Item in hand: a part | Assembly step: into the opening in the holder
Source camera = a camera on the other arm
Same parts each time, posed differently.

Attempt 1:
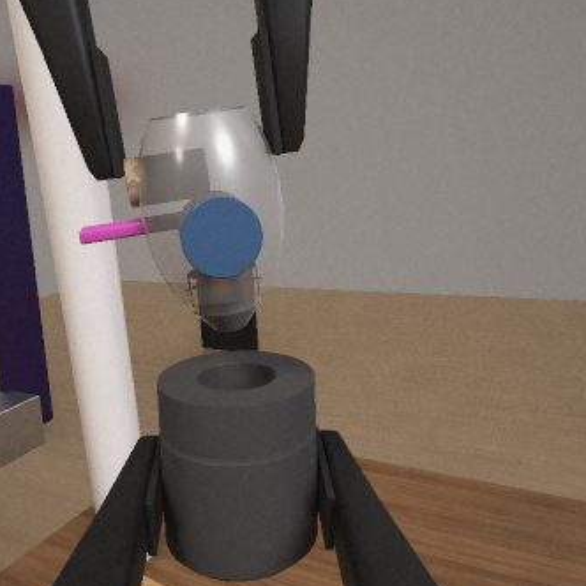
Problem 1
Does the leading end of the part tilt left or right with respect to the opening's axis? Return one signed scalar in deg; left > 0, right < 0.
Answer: -6
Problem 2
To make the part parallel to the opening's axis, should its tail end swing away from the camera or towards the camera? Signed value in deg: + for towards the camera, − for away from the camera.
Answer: -3
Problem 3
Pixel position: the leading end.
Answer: (230, 326)
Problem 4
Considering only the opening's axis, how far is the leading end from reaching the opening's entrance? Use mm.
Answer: 7 mm

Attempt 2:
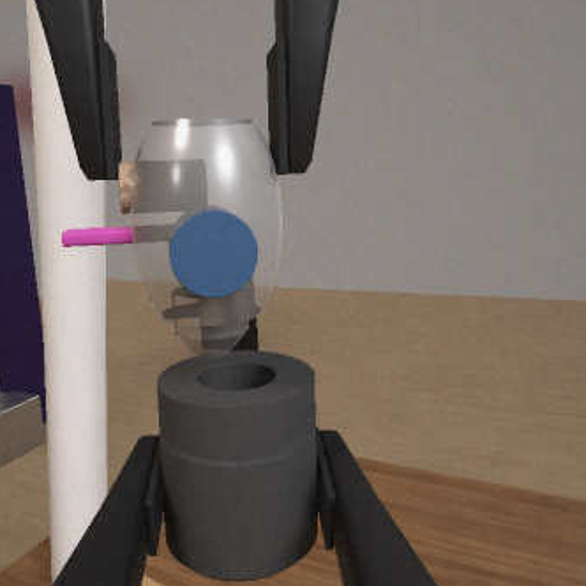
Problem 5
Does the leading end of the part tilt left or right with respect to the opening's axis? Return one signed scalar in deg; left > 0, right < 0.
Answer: 0
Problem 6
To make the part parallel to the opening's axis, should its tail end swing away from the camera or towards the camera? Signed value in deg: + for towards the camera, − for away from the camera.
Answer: 0
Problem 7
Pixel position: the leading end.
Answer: (212, 352)
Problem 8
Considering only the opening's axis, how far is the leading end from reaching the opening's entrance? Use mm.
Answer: 5 mm

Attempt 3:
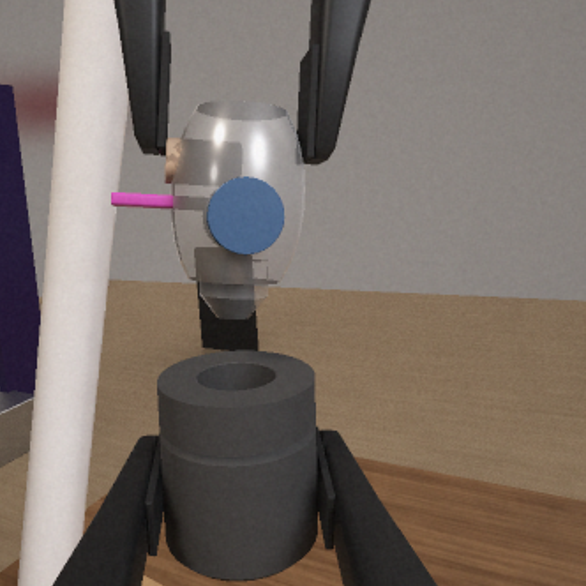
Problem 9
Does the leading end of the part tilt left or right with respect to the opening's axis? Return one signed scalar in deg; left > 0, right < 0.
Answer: 5
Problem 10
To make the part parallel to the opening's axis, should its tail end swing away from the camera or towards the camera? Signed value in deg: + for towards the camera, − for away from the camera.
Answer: 6
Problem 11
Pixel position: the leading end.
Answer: (232, 317)
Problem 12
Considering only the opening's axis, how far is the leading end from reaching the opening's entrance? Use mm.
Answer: 7 mm

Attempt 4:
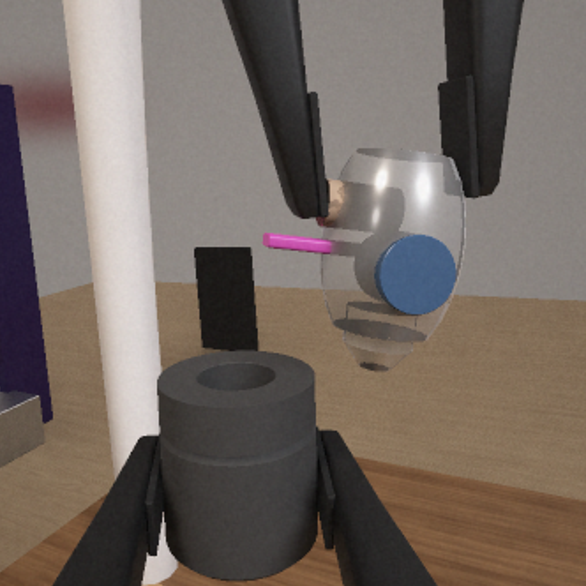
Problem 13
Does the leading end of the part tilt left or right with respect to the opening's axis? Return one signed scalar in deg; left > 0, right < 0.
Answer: 8
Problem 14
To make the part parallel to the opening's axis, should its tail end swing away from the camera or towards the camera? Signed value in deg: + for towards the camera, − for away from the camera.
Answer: 4
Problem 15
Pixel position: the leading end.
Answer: (374, 366)
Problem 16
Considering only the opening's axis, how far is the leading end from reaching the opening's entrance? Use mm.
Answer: 1 mm

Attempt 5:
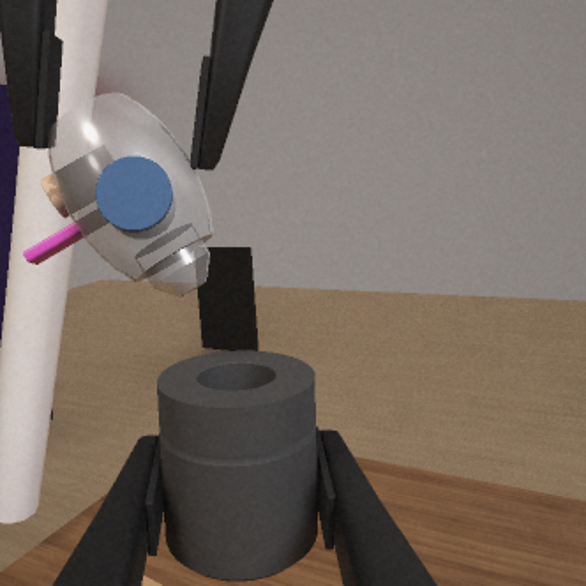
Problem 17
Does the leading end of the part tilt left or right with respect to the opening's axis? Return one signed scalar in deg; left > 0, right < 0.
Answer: -29
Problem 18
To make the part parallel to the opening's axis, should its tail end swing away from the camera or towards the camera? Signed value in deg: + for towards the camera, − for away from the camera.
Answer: 13
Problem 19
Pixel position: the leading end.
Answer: (193, 289)
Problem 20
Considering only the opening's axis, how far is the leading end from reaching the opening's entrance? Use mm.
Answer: 11 mm

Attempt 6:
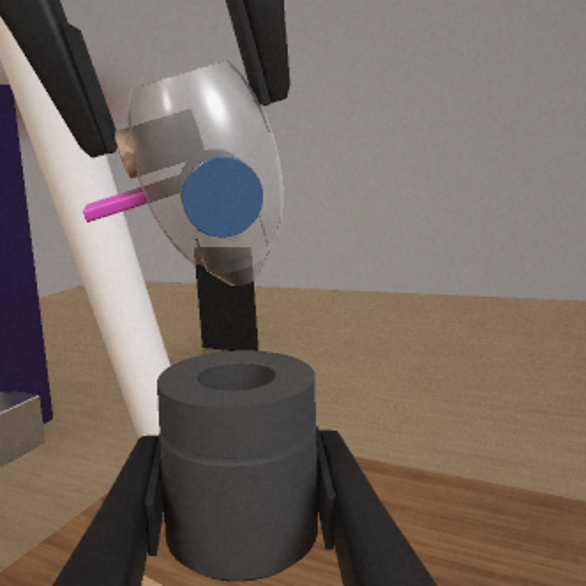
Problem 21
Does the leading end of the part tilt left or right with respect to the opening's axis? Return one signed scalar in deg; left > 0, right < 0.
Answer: -15
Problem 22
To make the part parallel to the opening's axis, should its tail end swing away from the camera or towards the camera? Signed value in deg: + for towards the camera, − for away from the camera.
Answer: -10
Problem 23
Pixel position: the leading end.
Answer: (244, 278)
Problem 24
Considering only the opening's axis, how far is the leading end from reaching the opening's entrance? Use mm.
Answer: 13 mm

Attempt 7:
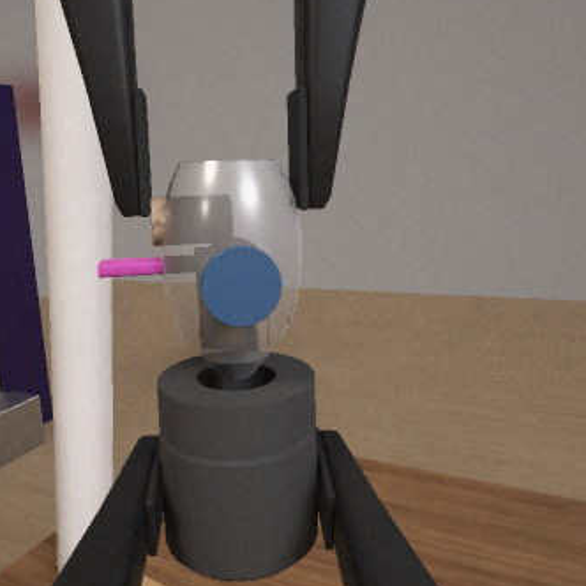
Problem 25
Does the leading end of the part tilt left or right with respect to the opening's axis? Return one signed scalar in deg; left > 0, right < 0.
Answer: 0
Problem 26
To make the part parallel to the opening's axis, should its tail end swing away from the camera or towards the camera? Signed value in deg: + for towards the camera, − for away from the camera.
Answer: 0
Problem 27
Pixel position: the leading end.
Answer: (236, 374)
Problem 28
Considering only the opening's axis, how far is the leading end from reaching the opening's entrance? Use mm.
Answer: 0 mm

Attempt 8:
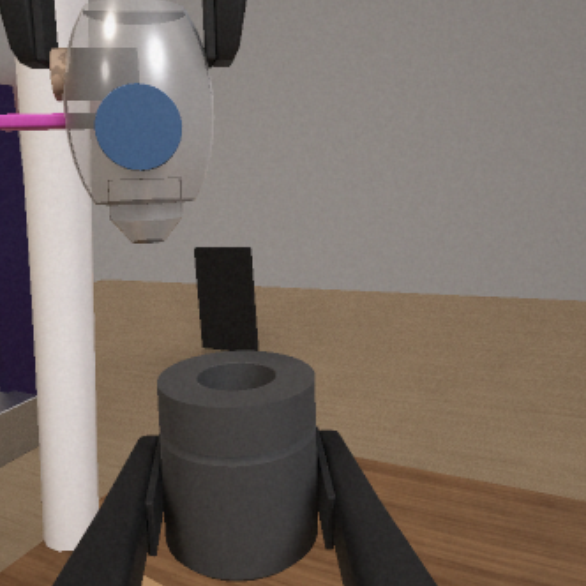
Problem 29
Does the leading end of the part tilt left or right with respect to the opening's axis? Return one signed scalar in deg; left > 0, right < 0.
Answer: 0
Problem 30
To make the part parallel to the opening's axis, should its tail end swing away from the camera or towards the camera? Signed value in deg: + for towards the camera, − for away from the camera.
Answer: 0
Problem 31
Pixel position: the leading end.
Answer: (148, 241)
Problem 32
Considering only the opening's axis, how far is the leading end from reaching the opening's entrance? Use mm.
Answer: 19 mm
